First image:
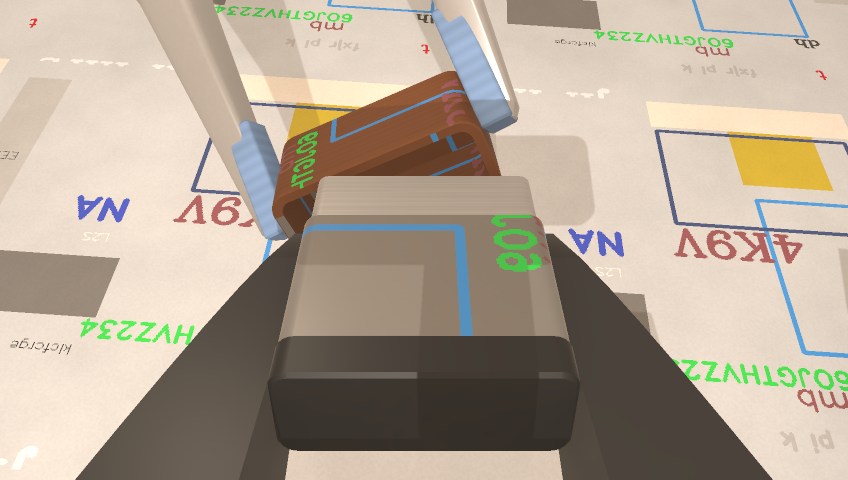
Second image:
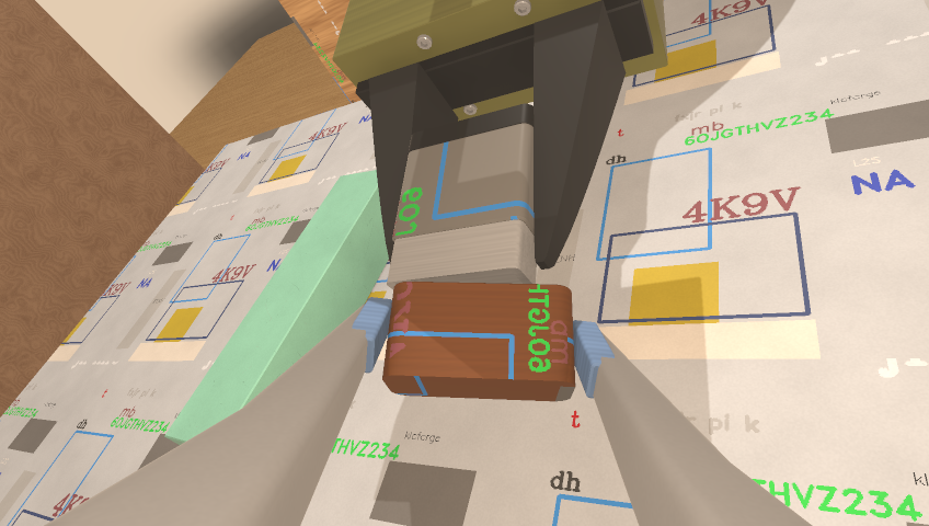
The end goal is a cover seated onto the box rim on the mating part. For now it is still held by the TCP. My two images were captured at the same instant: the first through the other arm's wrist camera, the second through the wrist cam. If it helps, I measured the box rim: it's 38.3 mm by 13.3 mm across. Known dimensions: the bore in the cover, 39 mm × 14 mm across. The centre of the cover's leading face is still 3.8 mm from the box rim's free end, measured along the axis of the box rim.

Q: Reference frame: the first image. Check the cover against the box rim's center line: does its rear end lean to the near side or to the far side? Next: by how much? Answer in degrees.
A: far side, 0.3 degrees
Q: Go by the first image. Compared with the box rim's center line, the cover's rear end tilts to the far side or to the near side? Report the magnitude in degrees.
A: far side, 0.3 degrees
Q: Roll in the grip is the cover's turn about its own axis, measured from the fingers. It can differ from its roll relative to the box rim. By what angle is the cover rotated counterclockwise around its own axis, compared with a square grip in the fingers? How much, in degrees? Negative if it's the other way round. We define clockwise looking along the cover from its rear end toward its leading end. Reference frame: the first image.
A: 6.8
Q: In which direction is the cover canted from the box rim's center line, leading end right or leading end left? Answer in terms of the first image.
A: right
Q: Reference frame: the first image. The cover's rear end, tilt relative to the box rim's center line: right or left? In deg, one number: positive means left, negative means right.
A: 3.5
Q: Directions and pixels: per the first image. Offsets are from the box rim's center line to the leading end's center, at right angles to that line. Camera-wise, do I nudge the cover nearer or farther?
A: nearer
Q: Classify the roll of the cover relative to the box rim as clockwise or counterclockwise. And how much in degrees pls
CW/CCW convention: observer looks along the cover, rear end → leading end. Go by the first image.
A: clockwise, 23.4 degrees
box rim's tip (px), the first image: (424, 206)
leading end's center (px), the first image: (386, 197)
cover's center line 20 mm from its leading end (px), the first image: (384, 146)
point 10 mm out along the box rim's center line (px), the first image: (424, 178)
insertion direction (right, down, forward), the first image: [0.00, 0.58, -0.81]
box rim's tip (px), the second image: (458, 286)
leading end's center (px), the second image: (482, 298)
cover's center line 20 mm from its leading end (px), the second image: (479, 376)
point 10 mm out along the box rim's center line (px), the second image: (454, 322)
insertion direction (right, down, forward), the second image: [0.11, -0.89, 0.44]
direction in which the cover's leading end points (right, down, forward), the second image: [0.05, -0.88, 0.46]
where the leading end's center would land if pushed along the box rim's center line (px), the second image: (483, 284)
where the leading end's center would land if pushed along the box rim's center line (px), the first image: (385, 208)
